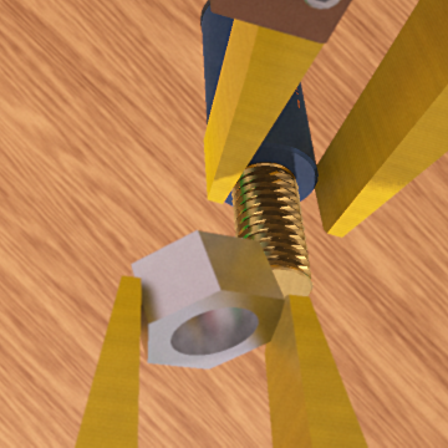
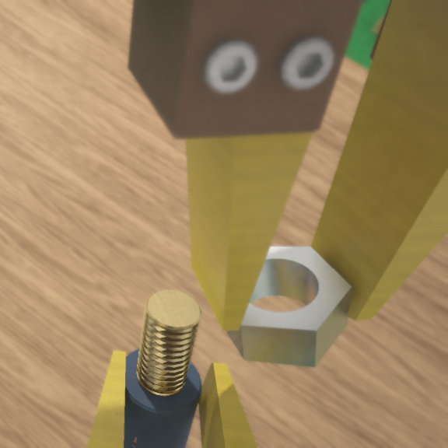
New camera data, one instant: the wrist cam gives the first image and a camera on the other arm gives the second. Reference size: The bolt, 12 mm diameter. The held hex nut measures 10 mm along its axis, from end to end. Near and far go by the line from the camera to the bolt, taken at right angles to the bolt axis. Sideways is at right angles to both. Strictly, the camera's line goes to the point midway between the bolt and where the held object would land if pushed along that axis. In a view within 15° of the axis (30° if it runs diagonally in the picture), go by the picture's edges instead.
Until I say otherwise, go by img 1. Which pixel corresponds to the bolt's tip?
[276, 288]
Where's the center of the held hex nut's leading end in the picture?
[192, 272]
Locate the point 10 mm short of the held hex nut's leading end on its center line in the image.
[213, 331]
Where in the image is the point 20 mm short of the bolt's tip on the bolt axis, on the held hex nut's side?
[290, 405]
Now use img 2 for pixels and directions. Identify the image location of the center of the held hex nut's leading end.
[278, 321]
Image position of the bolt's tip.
[173, 307]
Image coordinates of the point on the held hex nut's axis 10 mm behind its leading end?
[277, 284]
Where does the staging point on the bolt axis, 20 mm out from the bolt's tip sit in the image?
[188, 232]
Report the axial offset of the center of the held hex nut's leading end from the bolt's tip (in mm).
6.8 mm
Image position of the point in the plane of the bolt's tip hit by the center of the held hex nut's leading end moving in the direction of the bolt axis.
[269, 345]
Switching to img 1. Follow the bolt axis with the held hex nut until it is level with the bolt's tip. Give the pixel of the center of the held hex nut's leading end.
[191, 235]
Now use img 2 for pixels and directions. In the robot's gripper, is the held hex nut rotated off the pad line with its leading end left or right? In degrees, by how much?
Right, 16°
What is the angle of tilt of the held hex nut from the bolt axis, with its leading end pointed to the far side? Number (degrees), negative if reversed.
8
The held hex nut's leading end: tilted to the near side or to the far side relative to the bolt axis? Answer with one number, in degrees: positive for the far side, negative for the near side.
8
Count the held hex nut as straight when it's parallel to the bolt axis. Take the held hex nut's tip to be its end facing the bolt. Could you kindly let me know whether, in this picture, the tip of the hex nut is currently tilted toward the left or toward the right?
The tip is tilted toward the right.
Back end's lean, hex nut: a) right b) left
b
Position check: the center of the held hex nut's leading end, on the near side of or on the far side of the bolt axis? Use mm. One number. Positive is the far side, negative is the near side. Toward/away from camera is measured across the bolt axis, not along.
-2.0
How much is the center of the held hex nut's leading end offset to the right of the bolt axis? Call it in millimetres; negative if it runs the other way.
19.4
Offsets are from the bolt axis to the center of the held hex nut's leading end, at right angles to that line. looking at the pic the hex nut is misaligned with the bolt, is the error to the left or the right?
to the right
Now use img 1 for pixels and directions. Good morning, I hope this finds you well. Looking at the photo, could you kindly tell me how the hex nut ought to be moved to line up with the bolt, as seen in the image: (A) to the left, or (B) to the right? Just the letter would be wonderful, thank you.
B
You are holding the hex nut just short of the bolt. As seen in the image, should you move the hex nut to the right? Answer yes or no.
Yes
